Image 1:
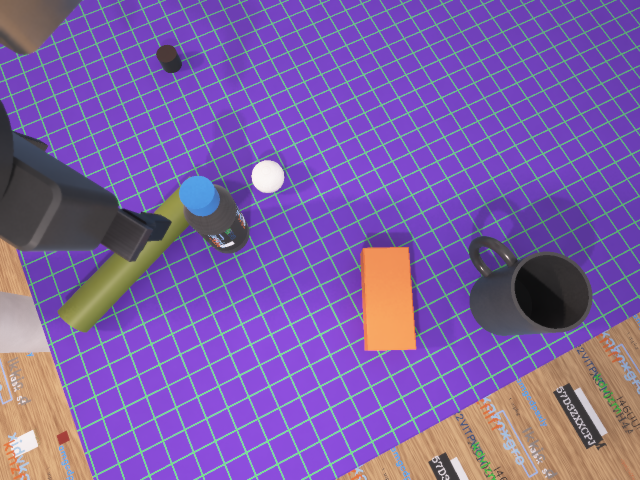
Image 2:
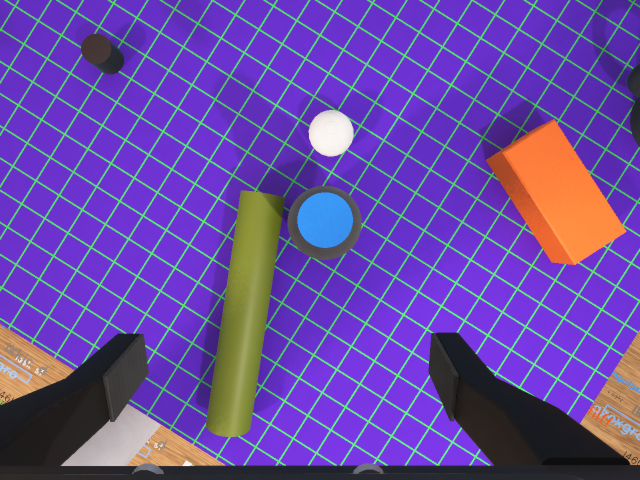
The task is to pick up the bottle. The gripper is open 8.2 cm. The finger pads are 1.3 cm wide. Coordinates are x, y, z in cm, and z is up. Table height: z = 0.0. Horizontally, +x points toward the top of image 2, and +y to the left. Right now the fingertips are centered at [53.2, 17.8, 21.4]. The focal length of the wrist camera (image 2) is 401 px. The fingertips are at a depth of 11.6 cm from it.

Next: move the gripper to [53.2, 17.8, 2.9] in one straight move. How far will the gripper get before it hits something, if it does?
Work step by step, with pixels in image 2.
Path of the gripper's tip: [287, 352] to [308, 281]
Height above the table: 21.4 cm to 2.9 cm
After 17.9 cm, a finger hits the rod at [245, 291].
Answer: About 17.9 cm
